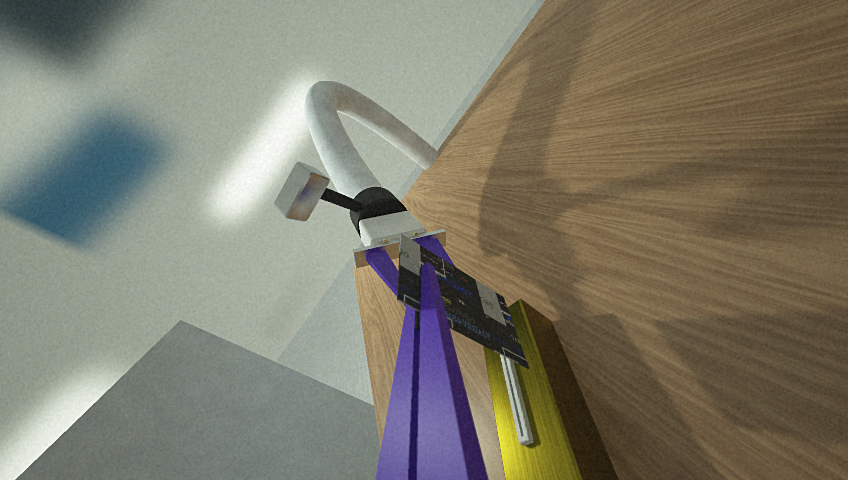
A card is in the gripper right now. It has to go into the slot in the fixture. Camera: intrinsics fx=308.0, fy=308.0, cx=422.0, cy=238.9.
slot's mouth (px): (510, 385)
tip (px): (514, 328)
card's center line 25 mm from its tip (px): (485, 311)
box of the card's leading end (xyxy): [503, 298, 528, 366]
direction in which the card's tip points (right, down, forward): [0.79, 0.50, 0.36]
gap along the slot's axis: 10 mm
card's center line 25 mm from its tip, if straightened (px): (485, 309)
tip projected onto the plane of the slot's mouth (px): (524, 335)
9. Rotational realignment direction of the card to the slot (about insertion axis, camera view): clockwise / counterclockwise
clockwise
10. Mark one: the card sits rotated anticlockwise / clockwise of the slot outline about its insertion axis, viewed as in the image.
anticlockwise
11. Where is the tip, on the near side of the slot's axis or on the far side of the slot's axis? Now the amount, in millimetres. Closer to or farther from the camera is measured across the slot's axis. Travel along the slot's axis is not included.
8 mm to the far side
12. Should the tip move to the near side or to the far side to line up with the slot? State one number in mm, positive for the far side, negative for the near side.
-8
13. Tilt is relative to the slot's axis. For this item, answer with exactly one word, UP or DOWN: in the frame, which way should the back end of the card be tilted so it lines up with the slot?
UP
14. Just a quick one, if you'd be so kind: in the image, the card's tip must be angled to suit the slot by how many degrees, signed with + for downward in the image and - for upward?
+3°
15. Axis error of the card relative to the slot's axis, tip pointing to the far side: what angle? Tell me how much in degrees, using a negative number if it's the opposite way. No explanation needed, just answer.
1
